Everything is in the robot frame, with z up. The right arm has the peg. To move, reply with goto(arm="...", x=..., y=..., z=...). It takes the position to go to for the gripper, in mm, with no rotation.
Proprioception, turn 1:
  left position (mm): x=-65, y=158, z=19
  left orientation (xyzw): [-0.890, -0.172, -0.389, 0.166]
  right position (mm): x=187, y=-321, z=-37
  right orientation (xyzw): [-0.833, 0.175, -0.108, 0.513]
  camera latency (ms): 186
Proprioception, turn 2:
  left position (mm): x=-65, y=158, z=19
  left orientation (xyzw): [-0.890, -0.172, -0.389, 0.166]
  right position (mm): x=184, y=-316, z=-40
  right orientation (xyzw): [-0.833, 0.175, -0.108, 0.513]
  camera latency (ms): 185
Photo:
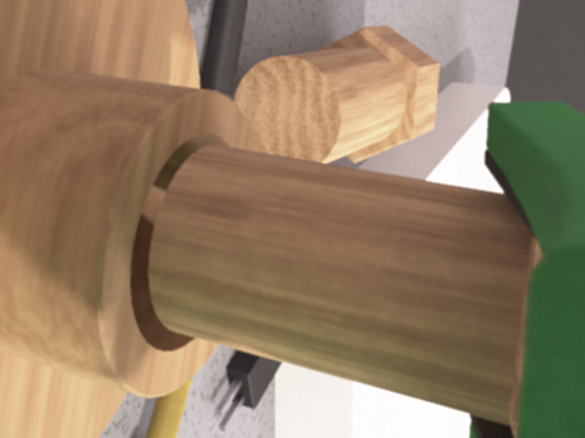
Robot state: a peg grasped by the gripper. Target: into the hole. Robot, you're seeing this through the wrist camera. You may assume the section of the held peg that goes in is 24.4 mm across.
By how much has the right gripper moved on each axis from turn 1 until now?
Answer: x=-3, y=5, z=-3

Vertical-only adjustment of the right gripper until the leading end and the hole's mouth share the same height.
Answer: goto(arm="right", x=184, y=-316, z=-42)
